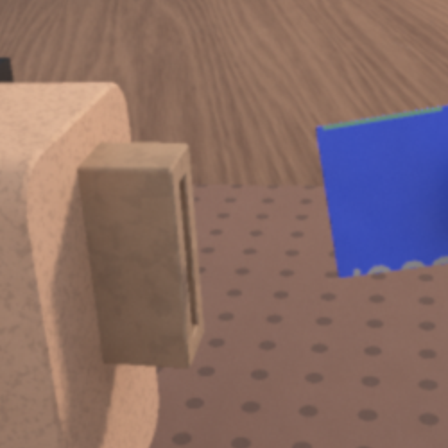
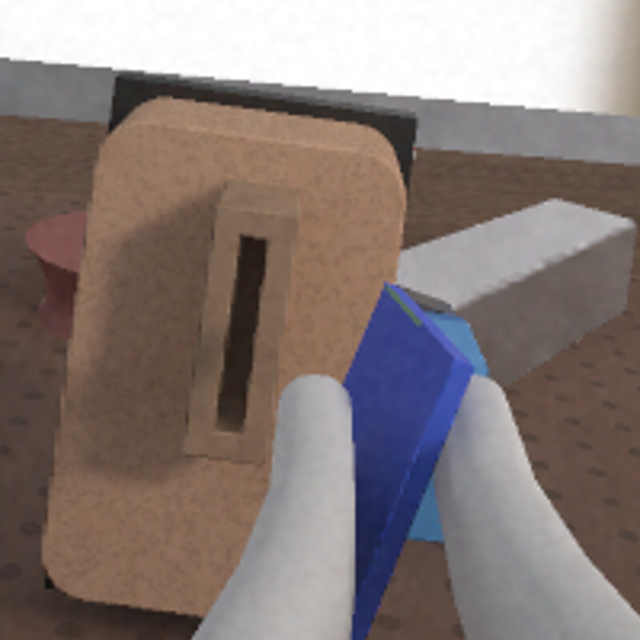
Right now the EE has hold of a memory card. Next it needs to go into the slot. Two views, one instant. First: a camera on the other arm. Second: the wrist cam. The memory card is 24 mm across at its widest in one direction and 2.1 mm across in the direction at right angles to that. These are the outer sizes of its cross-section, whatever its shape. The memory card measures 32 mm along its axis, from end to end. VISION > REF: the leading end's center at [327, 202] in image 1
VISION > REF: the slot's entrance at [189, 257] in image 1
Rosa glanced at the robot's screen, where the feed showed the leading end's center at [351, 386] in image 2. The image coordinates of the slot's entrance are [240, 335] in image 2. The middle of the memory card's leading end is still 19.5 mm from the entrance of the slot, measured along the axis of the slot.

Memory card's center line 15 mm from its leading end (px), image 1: [423, 188]
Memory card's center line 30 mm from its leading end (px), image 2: [405, 490]
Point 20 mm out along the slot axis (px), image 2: [226, 403]
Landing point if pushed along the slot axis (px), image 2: [348, 323]
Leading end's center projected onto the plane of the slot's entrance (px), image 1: [206, 200]
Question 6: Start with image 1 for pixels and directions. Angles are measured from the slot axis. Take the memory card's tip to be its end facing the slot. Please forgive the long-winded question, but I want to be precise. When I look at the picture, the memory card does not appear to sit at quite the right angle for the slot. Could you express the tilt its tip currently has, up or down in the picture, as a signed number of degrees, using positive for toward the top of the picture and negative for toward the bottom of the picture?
-9.9°
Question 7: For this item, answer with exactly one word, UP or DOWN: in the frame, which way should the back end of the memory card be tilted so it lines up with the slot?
DOWN
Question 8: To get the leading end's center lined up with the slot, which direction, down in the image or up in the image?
Down
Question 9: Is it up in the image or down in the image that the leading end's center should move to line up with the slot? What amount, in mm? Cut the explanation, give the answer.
Down, 9.0 mm
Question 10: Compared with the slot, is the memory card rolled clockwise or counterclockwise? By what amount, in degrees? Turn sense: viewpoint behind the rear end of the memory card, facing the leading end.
Clockwise, 17.0°
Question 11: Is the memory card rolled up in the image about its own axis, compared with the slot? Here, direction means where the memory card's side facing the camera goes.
Yes
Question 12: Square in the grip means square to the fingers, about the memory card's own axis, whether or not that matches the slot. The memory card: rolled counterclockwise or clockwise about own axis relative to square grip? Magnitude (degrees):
Clockwise, 24.4°
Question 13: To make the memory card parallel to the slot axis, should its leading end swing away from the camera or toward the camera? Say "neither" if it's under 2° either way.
Away
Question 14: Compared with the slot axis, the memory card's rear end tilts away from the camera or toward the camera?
Away
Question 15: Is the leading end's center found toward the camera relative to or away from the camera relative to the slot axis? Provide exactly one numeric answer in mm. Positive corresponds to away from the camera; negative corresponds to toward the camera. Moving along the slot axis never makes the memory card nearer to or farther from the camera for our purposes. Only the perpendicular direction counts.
10.8
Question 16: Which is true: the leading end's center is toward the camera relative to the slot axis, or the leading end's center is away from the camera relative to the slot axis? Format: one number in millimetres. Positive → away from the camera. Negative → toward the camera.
10.8
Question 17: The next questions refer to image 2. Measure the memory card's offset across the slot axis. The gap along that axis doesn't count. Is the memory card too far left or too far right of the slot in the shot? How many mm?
Right, 13.8 mm
